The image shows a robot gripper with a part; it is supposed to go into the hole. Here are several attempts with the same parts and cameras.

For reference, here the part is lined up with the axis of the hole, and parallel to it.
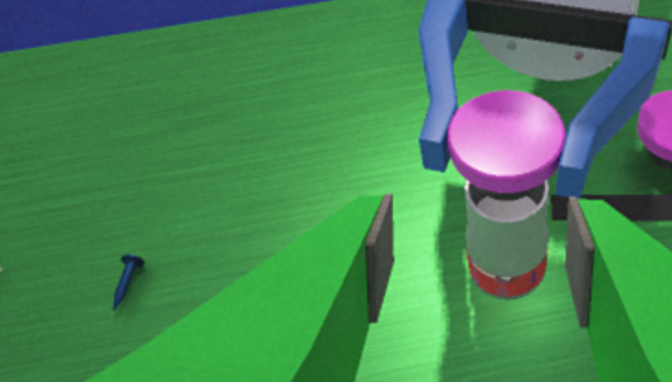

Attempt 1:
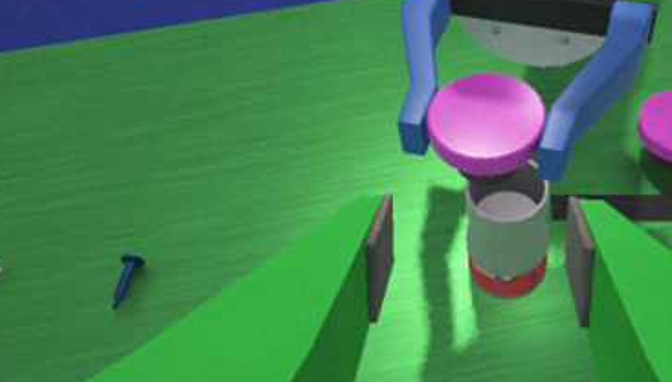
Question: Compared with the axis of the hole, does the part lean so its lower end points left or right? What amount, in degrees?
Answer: 0 degrees
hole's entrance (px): [506, 186]
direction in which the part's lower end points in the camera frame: [0.04, 0.63, 0.77]

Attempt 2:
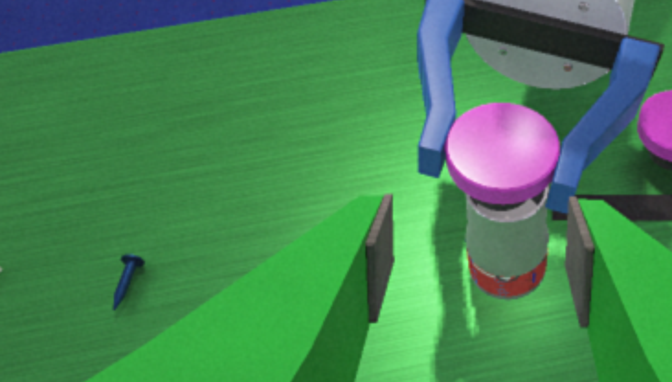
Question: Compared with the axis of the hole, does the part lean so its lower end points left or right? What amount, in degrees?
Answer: left, 2 degrees
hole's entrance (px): [506, 186]
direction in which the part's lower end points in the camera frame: [0.00, 0.63, 0.78]

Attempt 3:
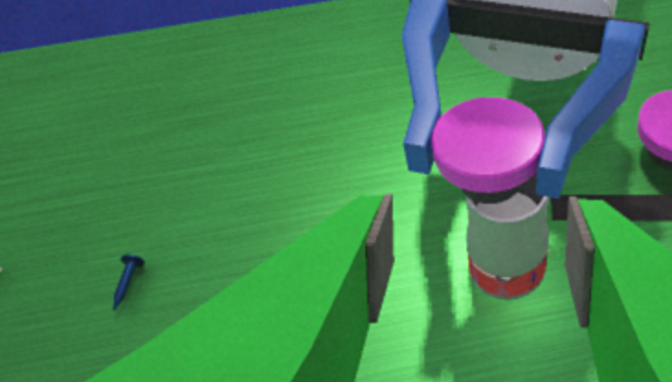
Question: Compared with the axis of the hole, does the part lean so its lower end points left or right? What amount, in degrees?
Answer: right, 1 degree
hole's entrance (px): [506, 186]
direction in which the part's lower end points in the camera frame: [0.06, 0.68, 0.73]

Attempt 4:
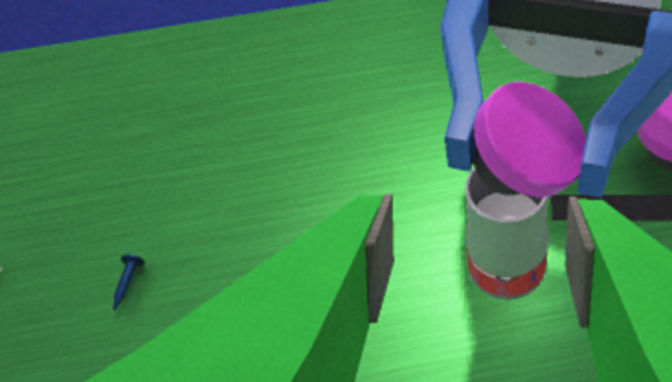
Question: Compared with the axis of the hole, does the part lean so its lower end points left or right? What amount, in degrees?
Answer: left, 30 degrees
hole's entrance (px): [506, 186]
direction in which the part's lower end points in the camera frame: [-0.46, 0.47, 0.76]
